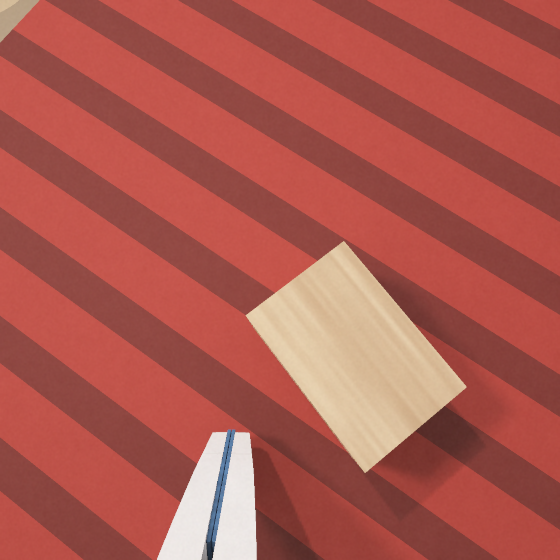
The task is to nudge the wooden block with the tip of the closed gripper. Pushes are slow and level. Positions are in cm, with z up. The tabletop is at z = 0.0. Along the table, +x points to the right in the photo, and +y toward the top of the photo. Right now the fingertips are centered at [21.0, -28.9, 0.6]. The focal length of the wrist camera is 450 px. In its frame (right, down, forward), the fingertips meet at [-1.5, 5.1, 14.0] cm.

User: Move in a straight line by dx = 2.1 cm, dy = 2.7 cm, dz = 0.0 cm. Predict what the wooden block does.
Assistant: It slides, and turns clockwise by about 20° (seen from above).
